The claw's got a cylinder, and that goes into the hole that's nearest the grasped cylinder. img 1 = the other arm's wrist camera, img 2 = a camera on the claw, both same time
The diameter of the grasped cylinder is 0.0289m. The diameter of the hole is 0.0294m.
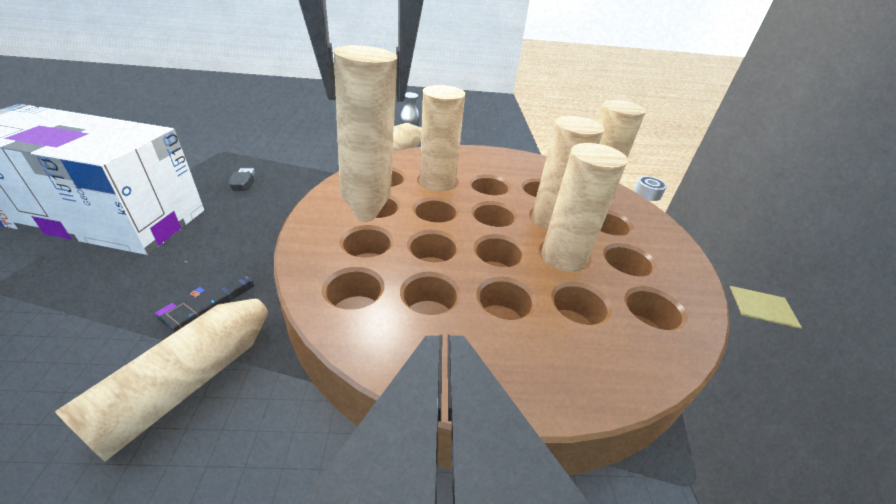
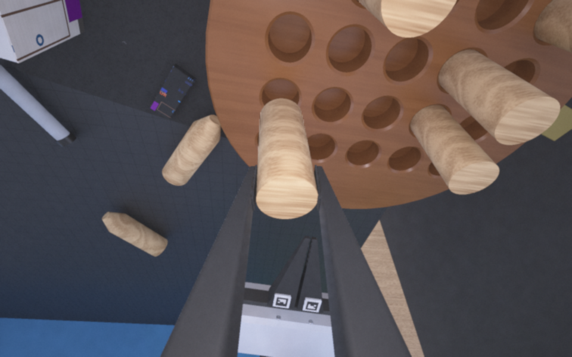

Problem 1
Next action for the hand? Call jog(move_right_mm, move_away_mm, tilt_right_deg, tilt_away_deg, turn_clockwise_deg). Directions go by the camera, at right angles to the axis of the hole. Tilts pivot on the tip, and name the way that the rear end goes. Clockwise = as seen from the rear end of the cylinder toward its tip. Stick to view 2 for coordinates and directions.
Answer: jog(0.0, 2.7, -3, 0, 0)
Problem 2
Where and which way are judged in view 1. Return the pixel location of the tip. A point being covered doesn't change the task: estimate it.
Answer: (365, 216)
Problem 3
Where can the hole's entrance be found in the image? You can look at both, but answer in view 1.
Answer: (366, 240)
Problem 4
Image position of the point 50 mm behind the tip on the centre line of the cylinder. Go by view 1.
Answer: (365, 137)
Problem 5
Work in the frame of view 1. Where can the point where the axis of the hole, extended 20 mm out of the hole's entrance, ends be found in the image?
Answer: (365, 213)
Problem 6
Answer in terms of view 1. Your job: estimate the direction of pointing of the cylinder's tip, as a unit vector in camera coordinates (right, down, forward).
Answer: [-0.13, 0.77, 0.62]
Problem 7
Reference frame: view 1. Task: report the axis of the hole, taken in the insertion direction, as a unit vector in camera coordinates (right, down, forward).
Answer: [-0.07, 0.77, 0.63]
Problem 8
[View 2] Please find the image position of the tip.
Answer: (280, 106)
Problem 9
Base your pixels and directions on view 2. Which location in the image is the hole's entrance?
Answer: (280, 99)
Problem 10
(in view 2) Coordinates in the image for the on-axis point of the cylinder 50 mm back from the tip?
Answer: (283, 147)
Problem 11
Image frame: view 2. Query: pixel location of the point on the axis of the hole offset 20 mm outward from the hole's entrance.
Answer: (280, 112)
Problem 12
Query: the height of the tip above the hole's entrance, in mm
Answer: 16.3 mm
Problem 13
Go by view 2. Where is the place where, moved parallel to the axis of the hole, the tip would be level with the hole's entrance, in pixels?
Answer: (280, 95)
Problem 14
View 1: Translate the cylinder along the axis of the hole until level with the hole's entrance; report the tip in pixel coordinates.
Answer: (367, 237)
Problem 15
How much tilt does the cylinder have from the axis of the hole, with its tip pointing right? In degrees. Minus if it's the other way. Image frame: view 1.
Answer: -3
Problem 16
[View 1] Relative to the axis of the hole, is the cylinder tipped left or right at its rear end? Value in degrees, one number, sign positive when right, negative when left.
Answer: 3
